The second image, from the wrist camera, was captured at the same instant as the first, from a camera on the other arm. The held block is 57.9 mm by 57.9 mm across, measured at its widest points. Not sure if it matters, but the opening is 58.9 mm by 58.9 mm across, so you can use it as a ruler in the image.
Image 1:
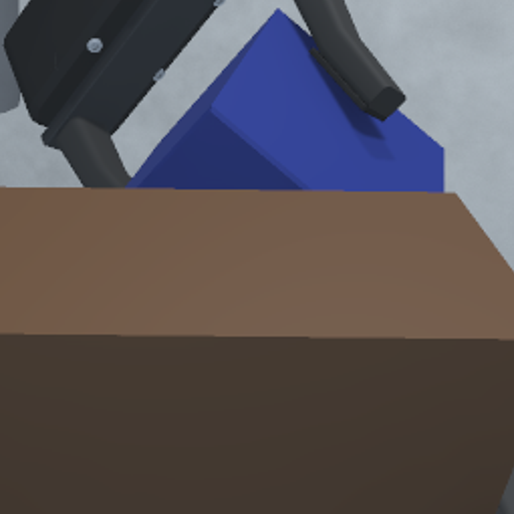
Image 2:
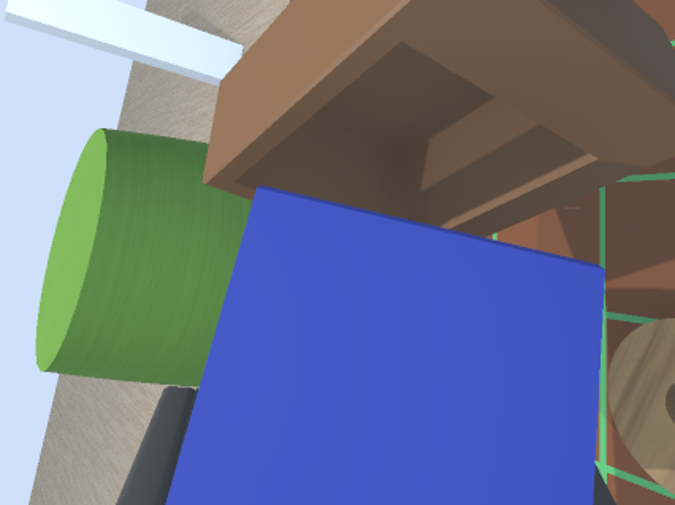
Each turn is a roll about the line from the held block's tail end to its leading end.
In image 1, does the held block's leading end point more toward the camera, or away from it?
Toward
